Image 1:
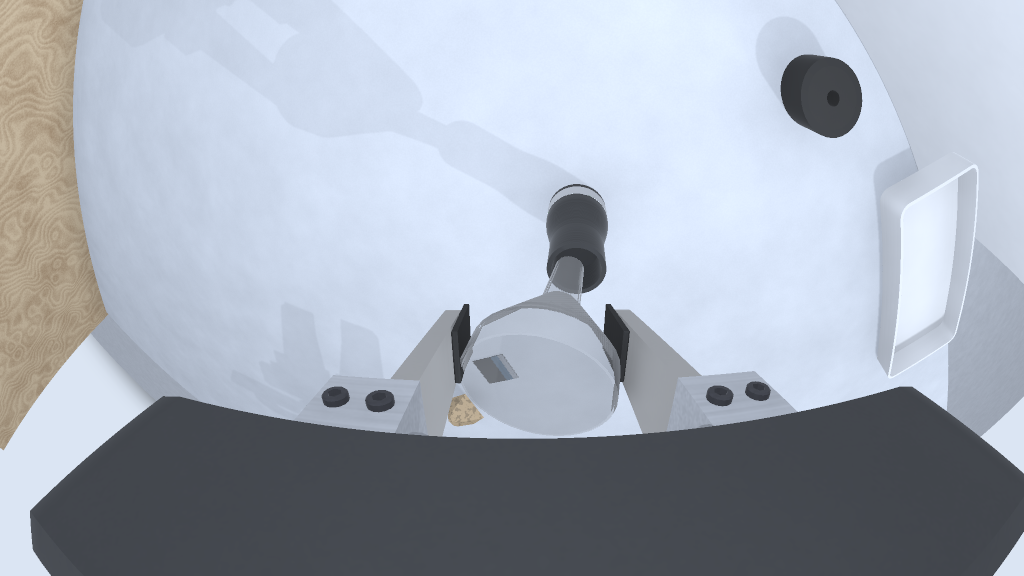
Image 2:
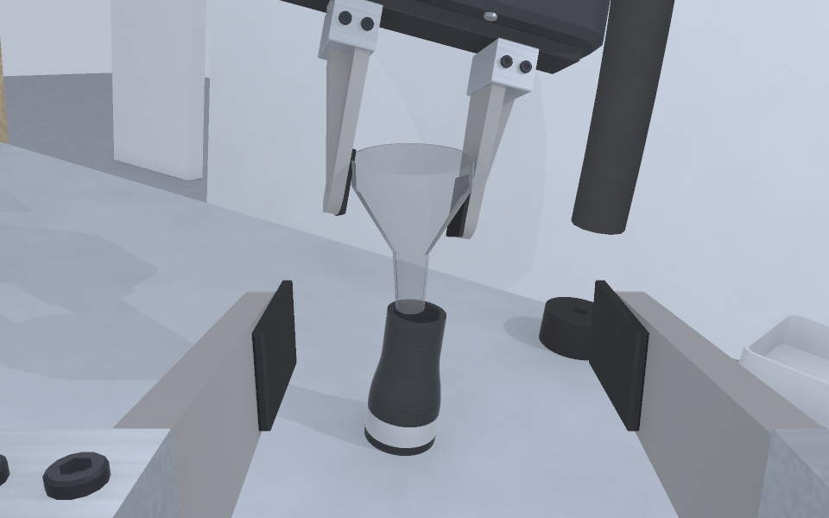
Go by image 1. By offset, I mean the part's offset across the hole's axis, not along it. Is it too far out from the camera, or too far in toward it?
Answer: Too far in toward the camera, 1 mm.

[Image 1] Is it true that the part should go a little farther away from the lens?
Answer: Yes

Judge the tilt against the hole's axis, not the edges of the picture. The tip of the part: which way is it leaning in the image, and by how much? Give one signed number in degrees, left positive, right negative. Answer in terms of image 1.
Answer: -7°

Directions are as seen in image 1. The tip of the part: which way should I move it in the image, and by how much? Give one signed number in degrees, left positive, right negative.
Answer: 7°

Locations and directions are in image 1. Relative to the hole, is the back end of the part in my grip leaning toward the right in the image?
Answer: No

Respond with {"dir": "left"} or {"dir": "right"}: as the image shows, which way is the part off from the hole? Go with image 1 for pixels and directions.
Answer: {"dir": "left"}

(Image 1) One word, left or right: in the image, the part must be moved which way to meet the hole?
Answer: right
